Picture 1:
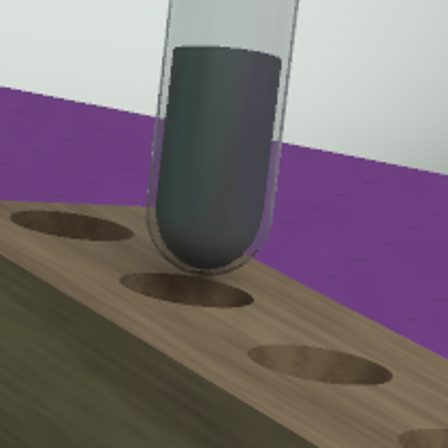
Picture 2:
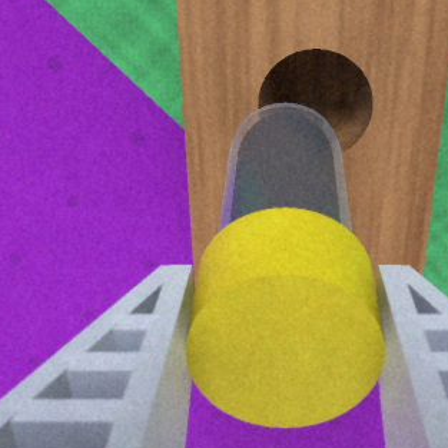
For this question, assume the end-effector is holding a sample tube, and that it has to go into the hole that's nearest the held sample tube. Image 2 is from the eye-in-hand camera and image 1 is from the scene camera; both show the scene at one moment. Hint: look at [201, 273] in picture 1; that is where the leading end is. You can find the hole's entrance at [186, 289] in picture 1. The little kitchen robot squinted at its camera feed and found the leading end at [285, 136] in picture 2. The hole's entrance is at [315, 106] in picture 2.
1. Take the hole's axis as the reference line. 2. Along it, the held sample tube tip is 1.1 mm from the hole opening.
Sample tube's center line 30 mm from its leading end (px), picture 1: [229, 37]
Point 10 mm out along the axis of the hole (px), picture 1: [199, 211]
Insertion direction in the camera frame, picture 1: [-0.12, 0.95, 0.30]
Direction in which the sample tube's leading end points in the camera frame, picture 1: [-0.08, 0.95, 0.29]
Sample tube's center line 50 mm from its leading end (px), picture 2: [285, 355]
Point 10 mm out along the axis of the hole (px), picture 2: [315, 132]
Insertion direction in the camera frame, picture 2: [0.04, -0.54, 0.84]
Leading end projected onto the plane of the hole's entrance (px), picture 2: [285, 134]
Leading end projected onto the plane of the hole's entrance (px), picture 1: [200, 281]
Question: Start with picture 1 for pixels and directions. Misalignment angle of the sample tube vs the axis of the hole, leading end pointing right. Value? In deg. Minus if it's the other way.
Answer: 2.7
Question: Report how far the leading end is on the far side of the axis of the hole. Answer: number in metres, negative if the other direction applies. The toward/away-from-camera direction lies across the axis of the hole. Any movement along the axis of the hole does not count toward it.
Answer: 0.006
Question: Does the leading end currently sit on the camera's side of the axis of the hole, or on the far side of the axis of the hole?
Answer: Far side
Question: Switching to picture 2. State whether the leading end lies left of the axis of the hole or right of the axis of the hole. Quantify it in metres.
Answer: Left, 0.004 m
